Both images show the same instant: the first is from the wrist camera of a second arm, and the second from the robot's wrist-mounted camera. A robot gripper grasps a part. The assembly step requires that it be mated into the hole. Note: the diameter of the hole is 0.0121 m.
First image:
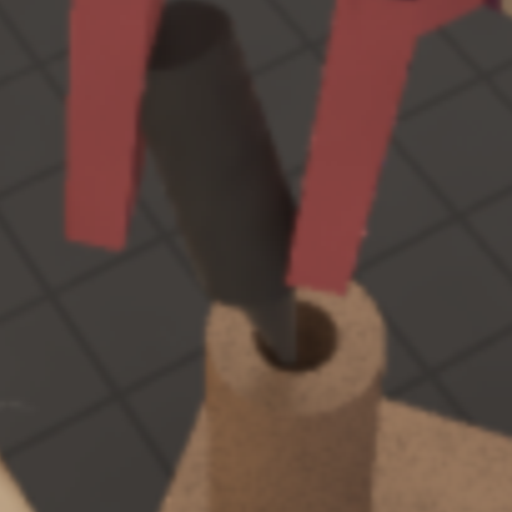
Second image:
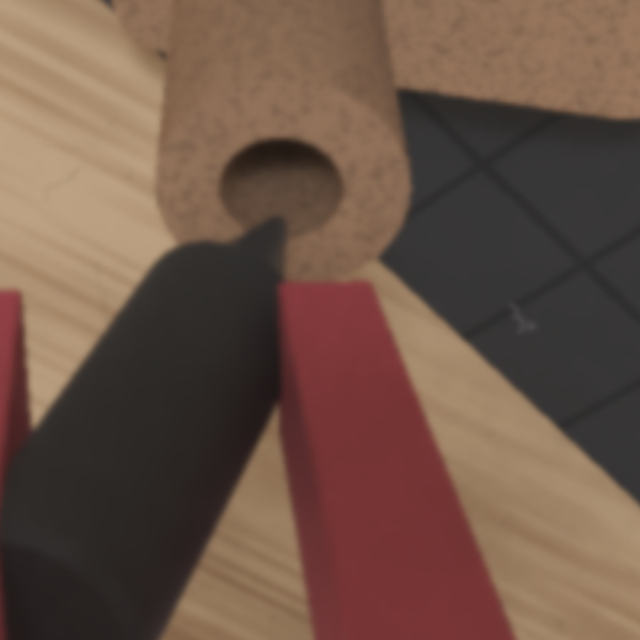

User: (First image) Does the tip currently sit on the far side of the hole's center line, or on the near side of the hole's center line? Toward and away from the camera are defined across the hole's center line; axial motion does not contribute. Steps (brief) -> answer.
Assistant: The first image: tip at [289, 357], hole at [295, 335]
The second image: tip at [277, 225], hole at [280, 189]
Let g be the gap along the axis, d the offset away from the first image's camera, and s the offset to the right in the first image
s ≈ -0.7 mm
In the first image it looks -3.0 mm out along the axis: 0.55 g + 0.83 d = -3.0
In the second image it looks 3.5 mm out along the axis: 0.56 g - 0.82 d - 0.07 s = 3.5
Solving: g = 0.4 mm, d = -3.9 mm
Final answer: Near side

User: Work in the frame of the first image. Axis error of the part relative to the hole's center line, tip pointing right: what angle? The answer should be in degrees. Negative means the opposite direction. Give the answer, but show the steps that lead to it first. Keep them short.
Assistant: Tip at [289, 357]
50 mm back along its center line: [190, 87]
If it were straight, that would be at [297, 128]
The difference has a component of 109.8 px left
At about 8.09 px/mm, that's 109.8 / 8.09 = 13.6 mm
Its back end leans asin(13.6 / 50) = 16° that way, so its tip points right
Final answer: 16

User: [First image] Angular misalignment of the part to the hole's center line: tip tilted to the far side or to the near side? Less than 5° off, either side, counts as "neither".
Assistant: Near side
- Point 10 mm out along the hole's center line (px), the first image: [297, 293]
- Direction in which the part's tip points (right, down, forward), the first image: [0.30, 0.81, 0.50]
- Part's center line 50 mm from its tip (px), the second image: [84, 544]
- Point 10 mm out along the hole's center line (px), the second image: [282, 250]
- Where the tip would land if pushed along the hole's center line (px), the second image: [277, 222]
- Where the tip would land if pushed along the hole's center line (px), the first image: [289, 359]

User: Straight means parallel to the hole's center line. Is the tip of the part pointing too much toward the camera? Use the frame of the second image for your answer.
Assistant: No

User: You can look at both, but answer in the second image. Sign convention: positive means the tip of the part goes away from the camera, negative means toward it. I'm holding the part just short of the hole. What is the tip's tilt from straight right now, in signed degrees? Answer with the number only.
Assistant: 8
